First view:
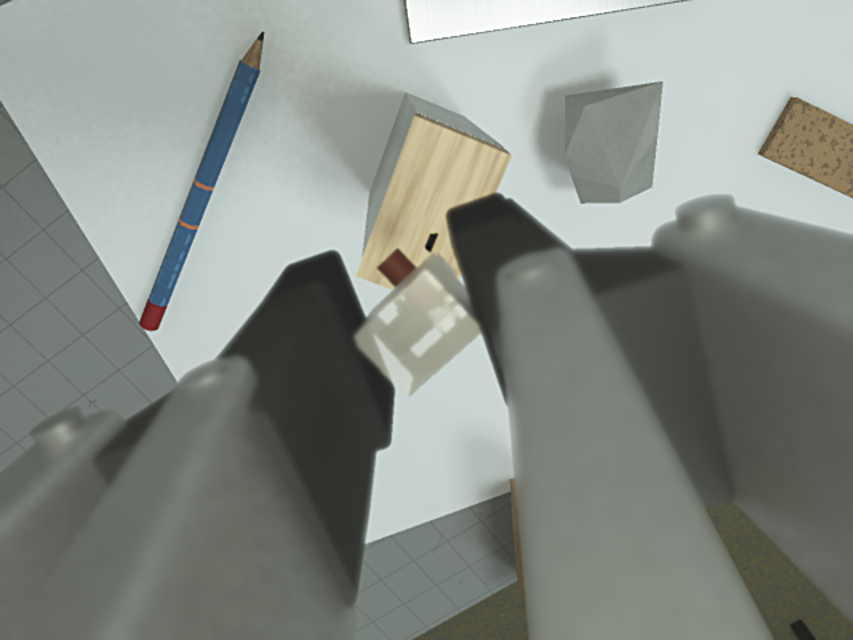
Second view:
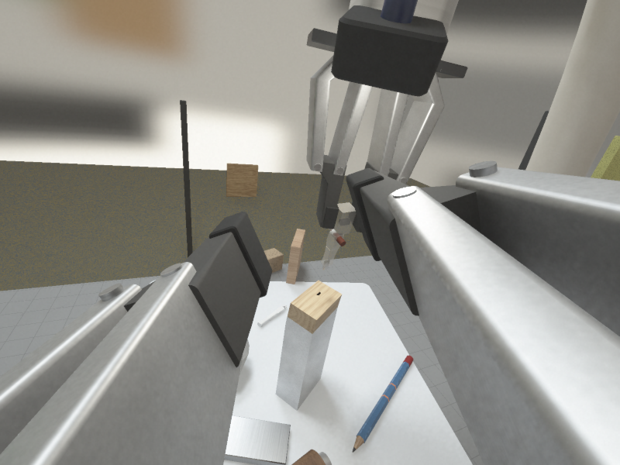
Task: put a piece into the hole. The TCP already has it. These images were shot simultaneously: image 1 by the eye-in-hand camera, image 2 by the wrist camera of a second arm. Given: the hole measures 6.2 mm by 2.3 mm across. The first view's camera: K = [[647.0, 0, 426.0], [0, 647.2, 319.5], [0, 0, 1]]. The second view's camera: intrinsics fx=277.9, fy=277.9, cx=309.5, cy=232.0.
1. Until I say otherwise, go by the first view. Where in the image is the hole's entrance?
[430, 241]
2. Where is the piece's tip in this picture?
[435, 272]
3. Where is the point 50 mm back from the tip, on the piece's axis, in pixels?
[423, 312]
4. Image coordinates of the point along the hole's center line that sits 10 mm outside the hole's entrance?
[430, 250]
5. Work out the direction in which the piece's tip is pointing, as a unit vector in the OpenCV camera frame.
[0.05, -0.20, 0.98]
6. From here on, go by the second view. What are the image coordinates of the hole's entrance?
[318, 293]
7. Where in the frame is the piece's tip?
[324, 268]
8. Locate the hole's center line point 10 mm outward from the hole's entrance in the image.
[321, 285]
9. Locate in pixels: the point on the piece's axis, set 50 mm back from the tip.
[340, 224]
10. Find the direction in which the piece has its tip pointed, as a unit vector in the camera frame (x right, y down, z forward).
[-0.21, 0.78, 0.59]
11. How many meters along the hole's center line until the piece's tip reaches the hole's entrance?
0.0289 m
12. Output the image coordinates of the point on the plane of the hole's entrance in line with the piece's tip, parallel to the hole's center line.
[317, 293]
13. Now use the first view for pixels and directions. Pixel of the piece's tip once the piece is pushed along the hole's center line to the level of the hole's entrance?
[435, 242]
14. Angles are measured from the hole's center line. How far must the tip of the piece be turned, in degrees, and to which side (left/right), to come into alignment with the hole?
2.3 degrees, left
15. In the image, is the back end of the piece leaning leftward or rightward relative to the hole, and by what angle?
Leftward, 2.3°
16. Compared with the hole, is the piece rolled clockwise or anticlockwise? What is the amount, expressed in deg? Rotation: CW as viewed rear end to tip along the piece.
Clockwise, 25.1°
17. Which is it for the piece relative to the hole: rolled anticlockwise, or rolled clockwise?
Clockwise
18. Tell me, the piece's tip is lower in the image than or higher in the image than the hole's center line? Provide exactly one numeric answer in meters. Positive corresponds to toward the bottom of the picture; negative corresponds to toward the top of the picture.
0.0003
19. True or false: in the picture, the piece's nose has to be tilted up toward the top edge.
True
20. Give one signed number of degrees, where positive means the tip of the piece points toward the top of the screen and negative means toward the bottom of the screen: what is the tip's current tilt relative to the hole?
-8.9
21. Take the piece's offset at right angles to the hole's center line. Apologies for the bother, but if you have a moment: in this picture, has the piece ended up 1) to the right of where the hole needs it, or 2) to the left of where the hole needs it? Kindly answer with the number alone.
1
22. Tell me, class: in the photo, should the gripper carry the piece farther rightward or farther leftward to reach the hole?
It should carry it farther leftward.
